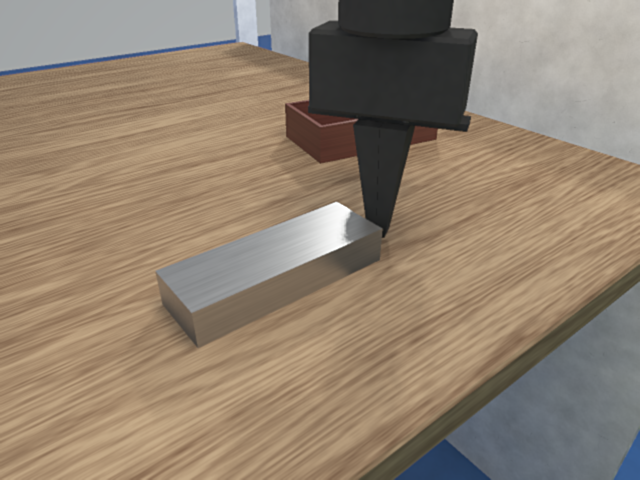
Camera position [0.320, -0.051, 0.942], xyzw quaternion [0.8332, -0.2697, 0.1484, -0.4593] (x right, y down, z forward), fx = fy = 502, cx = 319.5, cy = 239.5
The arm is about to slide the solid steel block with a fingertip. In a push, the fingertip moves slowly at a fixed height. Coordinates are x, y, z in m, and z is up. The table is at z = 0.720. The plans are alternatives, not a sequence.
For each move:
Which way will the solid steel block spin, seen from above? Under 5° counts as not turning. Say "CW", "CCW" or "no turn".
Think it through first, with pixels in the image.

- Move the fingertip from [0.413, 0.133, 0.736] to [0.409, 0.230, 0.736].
Center of mass: [277, 265]
Path: [262, 356] to [185, 275]
Looking along the push, its line passes 0.058 m left of the center of mass.
Pushing on the left turns it clockwise.
Answer: CW

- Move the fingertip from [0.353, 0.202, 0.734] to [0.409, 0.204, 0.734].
Center of mass: [277, 265]
Path: [117, 332] to [201, 296]
Looking along the push, its line passes 0.001 m left of the center of mass.
That leaves almost no lever to turn it.
Answer: no turn

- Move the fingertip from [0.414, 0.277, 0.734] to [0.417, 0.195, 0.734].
Center of mass: [277, 265]
Path: [166, 246] to [218, 299]
Looking along the push, its line passes 0.052 m right of the center of mass.
Pushing on the right turns it counterclockwise.
Answer: CCW

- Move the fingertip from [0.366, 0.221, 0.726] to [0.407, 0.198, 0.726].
Center of mass: [277, 265]
Path: [131, 317] to [205, 312]
Looking along the push, its line passes 0.037 m right of the center of mass.
Pushing on the right turns it counterclockwise.
Answer: CCW

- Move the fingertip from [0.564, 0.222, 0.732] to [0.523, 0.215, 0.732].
Center of mass: [277, 265]
Path: [364, 219] to [330, 238]
Looking along the push, its line passes 0.001 m left of the center of mass.
That leaves almost no lever to turn it.
Answer: no turn
